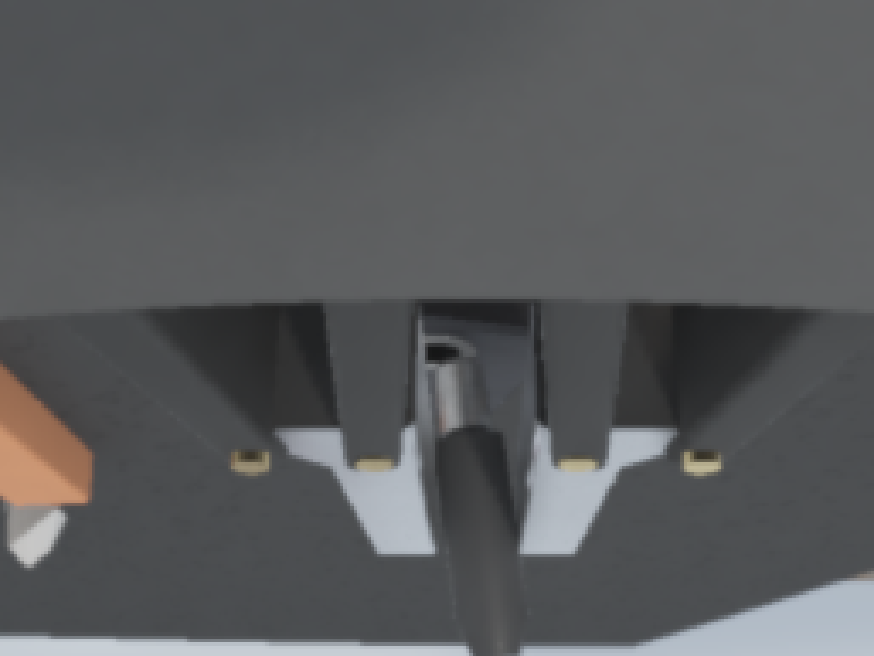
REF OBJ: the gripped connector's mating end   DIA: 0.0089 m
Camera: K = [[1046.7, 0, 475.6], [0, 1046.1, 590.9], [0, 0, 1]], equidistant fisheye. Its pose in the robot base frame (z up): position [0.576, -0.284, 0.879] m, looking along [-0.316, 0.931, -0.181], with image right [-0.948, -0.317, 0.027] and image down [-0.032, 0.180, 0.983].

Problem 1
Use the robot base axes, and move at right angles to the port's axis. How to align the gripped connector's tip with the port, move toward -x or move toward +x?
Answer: +x
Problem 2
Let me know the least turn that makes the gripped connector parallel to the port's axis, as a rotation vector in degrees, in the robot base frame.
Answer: [5, 8, 0]
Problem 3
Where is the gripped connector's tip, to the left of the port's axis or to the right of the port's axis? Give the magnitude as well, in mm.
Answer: Right, 3.9 mm
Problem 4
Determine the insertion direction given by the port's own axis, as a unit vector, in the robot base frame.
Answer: [0.00, 0.00, -1.00]
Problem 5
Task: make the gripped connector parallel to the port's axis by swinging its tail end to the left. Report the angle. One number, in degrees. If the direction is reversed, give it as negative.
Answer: 6
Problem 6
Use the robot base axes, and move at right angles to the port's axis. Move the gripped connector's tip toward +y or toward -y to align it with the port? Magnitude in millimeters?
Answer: +y, 1.8 mm
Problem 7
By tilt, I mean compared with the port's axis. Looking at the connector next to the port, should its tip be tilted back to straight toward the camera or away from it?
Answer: Its tip should be tilted back away from the camera.
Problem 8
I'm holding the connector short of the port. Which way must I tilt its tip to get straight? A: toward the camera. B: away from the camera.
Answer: B
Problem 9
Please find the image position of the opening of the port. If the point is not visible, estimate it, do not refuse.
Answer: (435, 353)
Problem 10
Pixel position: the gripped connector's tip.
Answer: (457, 361)
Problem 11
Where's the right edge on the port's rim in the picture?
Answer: (461, 352)
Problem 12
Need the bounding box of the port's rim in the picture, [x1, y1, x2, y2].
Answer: [409, 342, 461, 363]
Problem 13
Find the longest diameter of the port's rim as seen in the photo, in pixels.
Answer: 52 px
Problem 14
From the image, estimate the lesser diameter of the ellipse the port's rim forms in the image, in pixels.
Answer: 20 px
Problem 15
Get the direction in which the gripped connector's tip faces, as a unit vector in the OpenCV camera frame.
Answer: [-0.13, -0.99, 0.05]
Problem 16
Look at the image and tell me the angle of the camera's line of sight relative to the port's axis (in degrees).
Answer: 66°
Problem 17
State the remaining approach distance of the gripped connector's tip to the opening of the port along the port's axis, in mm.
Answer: 2.0 mm
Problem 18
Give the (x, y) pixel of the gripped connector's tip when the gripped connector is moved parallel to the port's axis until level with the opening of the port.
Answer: (457, 351)
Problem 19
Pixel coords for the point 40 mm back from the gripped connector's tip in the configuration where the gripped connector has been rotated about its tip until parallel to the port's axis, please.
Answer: (463, 586)
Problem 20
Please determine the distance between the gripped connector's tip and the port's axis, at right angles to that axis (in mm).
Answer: 3.9 mm
